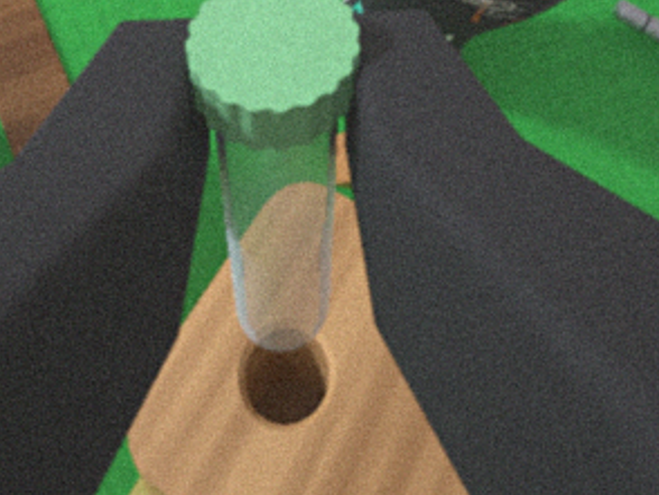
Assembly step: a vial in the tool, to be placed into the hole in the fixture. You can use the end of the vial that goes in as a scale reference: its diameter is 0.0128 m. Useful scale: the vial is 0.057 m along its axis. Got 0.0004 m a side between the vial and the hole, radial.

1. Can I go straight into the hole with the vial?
Yes. It's lined up and straight, so slide it straight in.
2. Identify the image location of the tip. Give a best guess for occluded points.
(283, 302)
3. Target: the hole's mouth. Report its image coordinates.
(287, 372)
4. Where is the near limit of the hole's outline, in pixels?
(288, 423)
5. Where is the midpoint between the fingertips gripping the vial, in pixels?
(276, 86)
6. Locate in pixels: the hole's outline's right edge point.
(330, 368)
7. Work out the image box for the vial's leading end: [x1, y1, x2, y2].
[241, 260, 324, 348]
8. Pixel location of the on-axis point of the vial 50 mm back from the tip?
(275, 83)
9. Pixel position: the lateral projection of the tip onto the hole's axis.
(285, 301)
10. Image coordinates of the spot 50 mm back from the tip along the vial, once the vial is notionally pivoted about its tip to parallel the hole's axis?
(276, 83)
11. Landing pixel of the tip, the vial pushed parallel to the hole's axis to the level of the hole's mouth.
(285, 373)
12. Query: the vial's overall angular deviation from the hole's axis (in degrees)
0°
